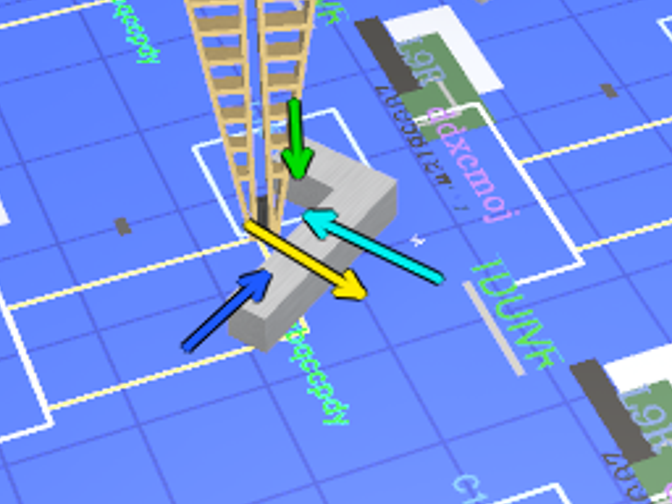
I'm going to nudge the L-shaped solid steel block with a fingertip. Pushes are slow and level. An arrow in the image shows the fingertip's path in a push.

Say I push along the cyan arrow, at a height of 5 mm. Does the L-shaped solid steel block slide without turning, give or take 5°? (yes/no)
no
